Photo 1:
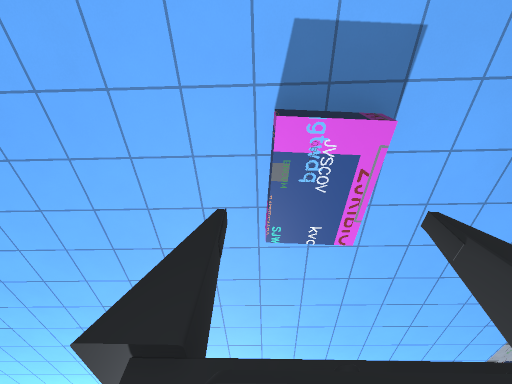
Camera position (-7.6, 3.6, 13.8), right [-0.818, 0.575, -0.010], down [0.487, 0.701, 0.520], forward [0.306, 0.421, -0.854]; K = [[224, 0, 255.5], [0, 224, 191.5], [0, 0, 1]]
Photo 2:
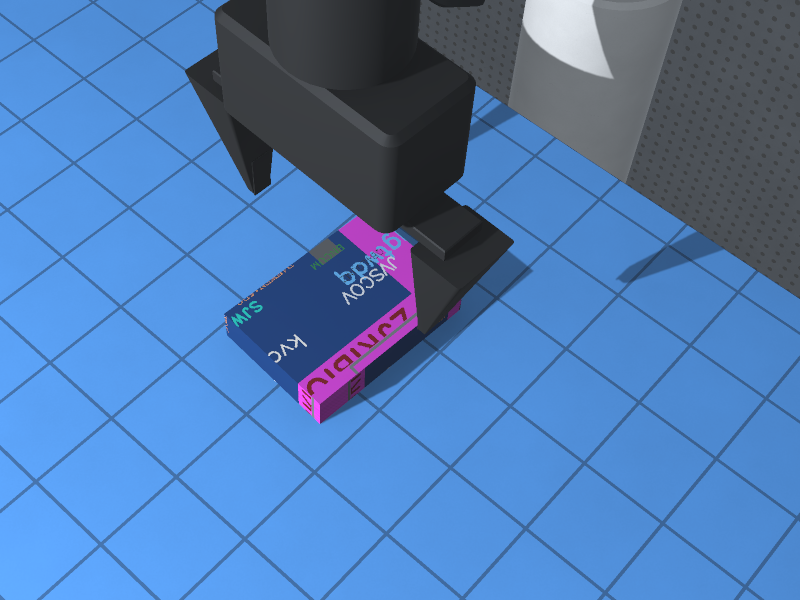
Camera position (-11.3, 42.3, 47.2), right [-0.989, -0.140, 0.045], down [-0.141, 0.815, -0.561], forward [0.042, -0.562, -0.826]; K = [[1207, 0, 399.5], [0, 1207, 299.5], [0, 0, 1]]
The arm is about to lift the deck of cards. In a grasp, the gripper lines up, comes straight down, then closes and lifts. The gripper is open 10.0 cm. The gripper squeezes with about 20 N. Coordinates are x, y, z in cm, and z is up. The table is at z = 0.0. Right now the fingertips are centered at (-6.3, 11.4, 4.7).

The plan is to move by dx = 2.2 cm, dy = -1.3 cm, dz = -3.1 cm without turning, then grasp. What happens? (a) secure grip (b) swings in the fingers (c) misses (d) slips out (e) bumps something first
e
